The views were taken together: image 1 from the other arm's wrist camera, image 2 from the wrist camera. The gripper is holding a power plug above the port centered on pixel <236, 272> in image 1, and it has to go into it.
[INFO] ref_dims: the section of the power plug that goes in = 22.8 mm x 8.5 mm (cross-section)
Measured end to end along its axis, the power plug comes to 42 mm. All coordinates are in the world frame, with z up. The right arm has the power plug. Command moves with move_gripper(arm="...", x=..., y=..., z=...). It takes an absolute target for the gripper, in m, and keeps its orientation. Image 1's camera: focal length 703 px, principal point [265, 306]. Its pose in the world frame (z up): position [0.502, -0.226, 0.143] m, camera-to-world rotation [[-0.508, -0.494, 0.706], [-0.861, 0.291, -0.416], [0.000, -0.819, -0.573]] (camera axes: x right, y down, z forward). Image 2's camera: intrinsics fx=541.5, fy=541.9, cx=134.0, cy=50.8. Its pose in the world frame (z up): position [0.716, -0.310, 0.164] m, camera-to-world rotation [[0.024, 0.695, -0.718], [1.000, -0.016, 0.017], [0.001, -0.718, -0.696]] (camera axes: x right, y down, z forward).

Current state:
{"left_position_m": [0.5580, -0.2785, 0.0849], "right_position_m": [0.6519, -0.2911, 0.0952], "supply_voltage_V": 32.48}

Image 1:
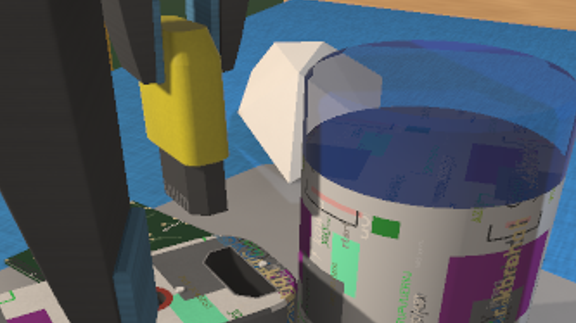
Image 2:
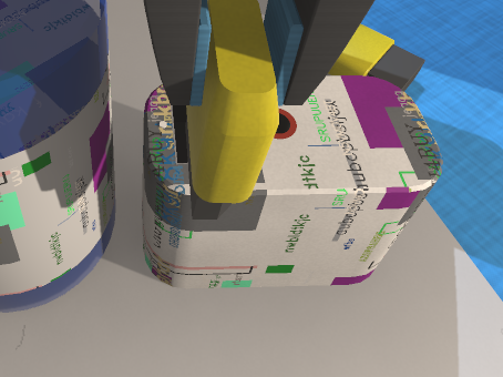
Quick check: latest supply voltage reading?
32.48 V

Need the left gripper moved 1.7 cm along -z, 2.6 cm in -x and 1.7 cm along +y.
move_gripper(arm="left", x=0.5320, y=-0.2615, z=0.0679)
